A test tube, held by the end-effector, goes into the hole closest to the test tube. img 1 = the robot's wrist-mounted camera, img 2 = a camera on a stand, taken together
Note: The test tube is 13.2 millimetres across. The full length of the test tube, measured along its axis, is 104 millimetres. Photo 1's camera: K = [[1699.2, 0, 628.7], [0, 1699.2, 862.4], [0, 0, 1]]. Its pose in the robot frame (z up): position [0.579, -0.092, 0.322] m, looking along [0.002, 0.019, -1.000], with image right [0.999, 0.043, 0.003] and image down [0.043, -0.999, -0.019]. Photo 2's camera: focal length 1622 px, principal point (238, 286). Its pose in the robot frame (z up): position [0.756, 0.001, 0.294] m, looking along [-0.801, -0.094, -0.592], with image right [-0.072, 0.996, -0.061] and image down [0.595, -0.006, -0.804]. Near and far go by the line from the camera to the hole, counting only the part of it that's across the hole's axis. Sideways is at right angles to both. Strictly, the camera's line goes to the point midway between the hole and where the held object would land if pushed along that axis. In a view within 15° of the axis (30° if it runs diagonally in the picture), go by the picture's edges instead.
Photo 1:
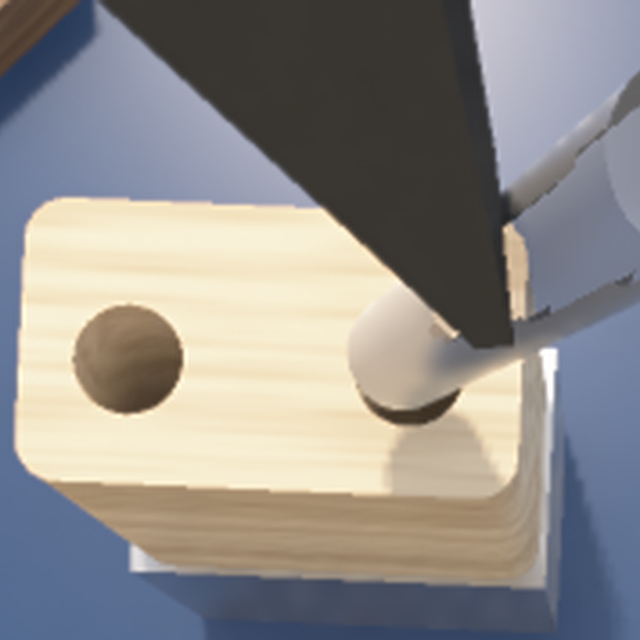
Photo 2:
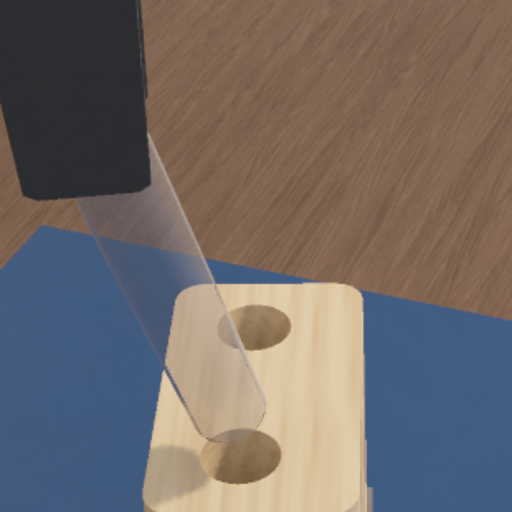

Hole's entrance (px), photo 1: (409, 371)
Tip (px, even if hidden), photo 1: (399, 355)
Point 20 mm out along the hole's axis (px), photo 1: (388, 319)
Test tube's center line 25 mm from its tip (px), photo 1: (443, 327)
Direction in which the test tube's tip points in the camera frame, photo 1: [-0.32, -0.15, 0.94]
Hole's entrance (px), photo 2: (240, 455)
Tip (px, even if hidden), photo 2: (229, 411)
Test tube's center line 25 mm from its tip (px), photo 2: (191, 332)
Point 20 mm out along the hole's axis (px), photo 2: (233, 366)
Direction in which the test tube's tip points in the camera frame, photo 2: [0.24, 0.56, 0.80]
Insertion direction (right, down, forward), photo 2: [0.06, 0.80, 0.59]
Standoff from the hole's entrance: 10.2 mm
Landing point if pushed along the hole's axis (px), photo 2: (233, 456)
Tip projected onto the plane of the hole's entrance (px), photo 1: (409, 380)
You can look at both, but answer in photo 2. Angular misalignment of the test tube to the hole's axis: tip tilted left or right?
Right
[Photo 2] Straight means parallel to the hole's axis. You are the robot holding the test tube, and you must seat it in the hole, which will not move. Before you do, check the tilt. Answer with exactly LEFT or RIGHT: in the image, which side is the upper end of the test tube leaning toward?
LEFT
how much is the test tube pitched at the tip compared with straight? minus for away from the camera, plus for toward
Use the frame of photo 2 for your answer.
-18°
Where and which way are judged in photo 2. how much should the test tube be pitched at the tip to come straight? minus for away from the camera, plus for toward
+18°
